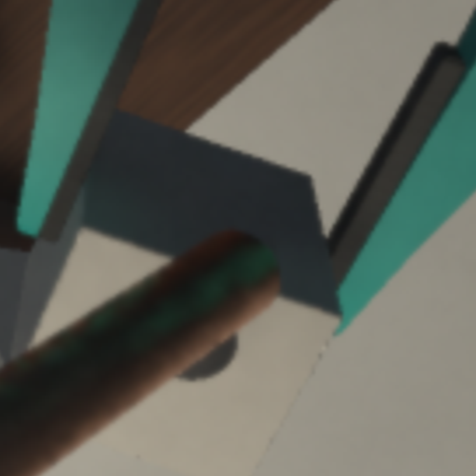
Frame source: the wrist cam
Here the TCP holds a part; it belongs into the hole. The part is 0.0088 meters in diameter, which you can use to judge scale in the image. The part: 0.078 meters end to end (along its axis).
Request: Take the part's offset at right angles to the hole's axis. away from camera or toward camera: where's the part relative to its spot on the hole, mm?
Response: toward camera, 9.4 mm

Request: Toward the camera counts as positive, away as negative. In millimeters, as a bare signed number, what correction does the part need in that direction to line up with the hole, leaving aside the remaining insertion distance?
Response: -9.4

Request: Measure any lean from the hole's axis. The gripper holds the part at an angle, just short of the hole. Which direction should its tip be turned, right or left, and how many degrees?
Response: Left, 28 degrees

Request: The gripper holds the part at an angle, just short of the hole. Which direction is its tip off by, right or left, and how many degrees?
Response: Right, 28 degrees

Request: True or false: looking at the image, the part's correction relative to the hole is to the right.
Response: False

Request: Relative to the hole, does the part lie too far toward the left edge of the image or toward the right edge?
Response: It lies too far toward the right edge.

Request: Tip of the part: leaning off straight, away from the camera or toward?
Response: Away

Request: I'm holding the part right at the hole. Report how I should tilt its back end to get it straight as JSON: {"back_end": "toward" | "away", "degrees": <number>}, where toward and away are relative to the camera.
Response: {"back_end": "away", "degrees": 9}
